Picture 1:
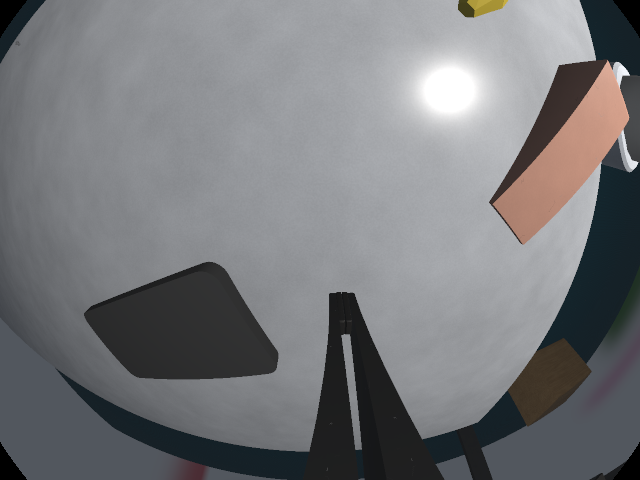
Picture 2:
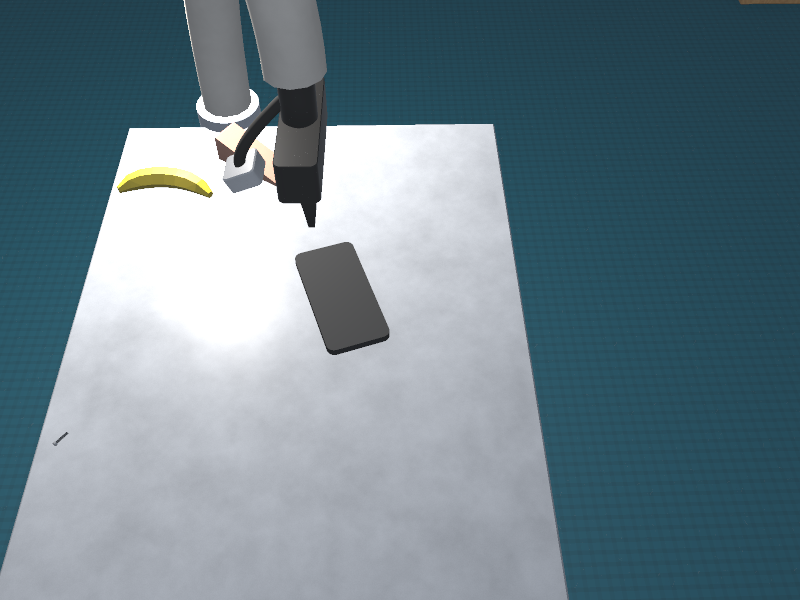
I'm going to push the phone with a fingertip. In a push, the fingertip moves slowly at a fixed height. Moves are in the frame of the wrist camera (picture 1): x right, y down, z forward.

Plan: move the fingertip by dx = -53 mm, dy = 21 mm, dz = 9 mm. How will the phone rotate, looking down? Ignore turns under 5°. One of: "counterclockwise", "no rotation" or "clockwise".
no rotation

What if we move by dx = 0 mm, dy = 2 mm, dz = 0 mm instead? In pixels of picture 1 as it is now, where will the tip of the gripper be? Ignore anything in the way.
(341, 303)

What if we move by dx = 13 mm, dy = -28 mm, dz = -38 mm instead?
(396, 235)

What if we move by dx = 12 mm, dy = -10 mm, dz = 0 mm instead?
(368, 276)
